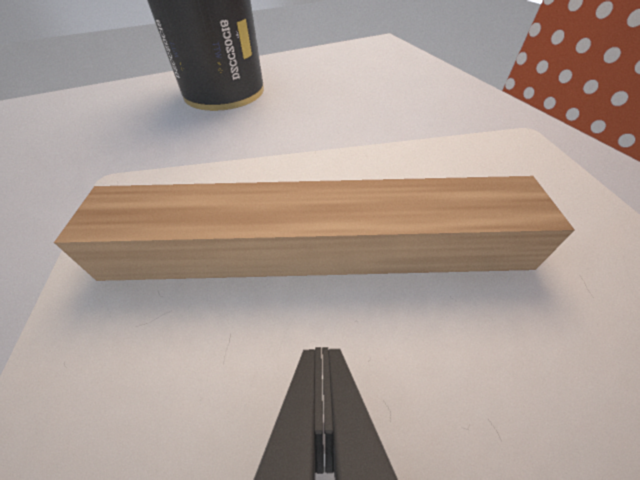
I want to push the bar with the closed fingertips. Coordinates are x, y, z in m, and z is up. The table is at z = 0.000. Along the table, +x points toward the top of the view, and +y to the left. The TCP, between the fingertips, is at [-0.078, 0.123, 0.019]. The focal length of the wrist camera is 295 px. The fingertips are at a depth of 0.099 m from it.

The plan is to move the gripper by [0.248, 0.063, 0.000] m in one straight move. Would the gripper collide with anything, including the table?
Yes

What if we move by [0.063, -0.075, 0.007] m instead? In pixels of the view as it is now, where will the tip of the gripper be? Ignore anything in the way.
[486, 213]

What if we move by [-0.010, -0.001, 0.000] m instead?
[324, 396]

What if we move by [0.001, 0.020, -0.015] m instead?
[268, 374]
